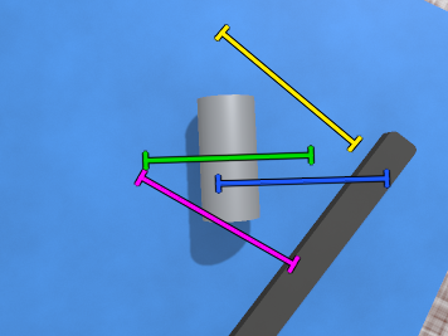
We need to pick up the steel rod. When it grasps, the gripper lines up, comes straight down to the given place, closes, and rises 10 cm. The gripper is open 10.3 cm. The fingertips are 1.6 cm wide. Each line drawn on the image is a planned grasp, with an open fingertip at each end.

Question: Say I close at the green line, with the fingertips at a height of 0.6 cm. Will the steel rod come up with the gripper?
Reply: Yes
